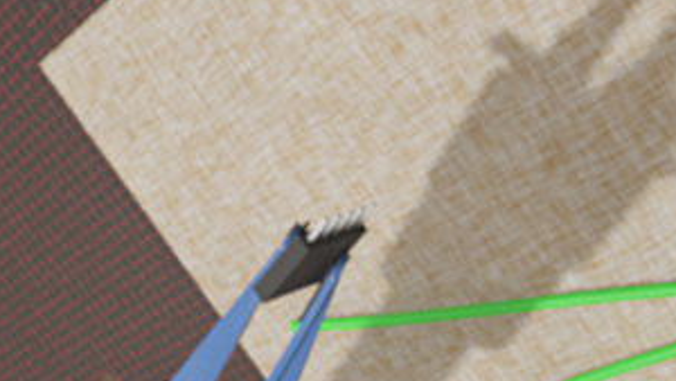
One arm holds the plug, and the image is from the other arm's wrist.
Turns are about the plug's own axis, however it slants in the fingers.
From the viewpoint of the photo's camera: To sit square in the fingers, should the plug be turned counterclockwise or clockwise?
counterclockwise

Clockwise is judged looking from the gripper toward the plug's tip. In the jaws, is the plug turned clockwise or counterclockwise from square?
counterclockwise
